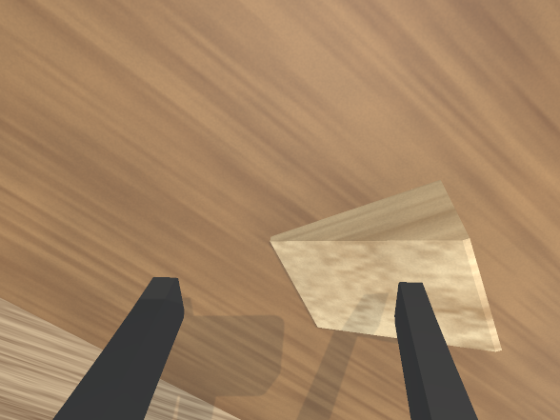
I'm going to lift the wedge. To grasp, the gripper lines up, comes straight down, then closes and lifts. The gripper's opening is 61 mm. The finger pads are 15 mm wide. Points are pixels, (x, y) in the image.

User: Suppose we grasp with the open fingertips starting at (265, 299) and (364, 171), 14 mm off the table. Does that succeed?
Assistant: No
